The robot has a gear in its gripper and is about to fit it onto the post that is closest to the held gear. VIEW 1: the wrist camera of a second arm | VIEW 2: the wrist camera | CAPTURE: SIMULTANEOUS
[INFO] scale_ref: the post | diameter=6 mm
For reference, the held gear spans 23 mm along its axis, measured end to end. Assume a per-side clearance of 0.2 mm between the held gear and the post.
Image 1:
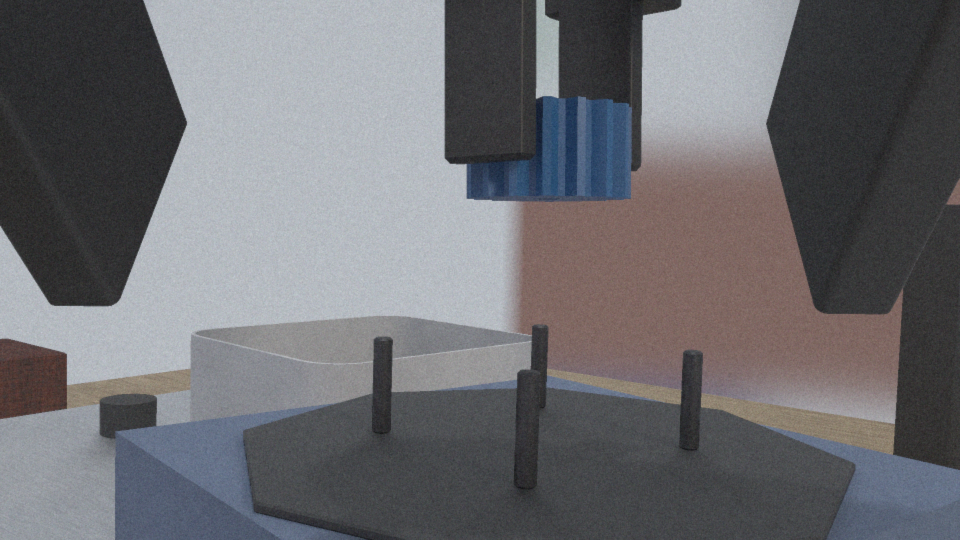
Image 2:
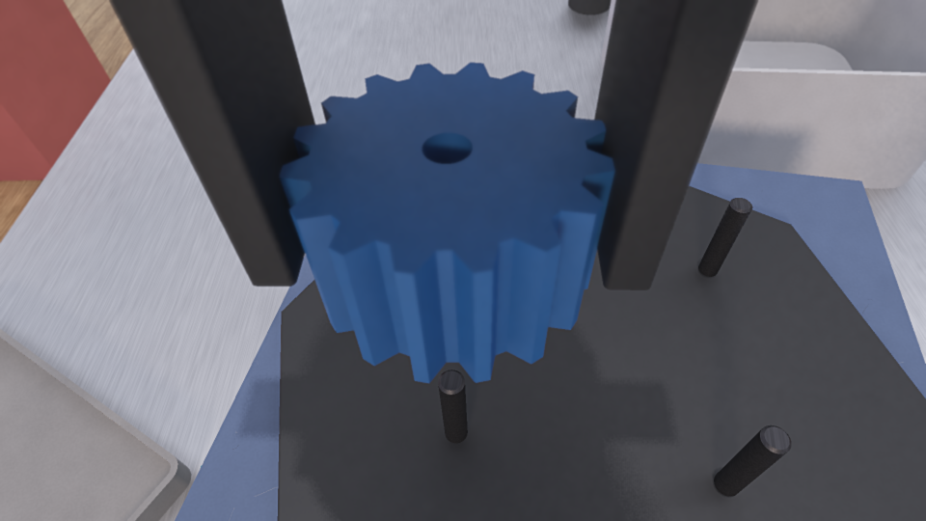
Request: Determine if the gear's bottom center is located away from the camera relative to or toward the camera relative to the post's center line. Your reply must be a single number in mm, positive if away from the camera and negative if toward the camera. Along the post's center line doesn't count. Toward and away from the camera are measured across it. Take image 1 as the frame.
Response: 0.6
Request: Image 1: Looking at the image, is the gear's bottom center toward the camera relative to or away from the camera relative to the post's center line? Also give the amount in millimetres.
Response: Away, 0.6 mm
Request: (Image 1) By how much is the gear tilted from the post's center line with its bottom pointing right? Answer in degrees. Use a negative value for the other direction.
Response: 1.6
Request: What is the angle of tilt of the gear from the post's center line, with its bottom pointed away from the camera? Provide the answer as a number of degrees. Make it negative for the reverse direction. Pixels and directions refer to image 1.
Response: -1.2
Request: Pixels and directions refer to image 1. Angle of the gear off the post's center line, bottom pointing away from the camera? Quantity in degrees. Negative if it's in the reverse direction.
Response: -1.2
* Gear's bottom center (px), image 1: (548, 198)
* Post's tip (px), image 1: (529, 371)
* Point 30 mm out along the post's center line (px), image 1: (532, 254)
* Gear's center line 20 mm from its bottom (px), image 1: (548, 119)
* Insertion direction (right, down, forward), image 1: [-0.03, 1.00, 0.06]
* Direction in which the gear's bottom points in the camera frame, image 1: [0.00, 1.00, 0.04]
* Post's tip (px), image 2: (451, 380)
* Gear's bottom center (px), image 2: (454, 265)
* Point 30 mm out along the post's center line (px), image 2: (444, 304)
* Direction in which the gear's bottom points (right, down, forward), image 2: [0.03, 0.65, 0.76]
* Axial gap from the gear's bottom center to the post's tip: 44.3 mm
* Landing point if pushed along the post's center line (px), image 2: (462, 390)
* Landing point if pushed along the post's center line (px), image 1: (542, 371)
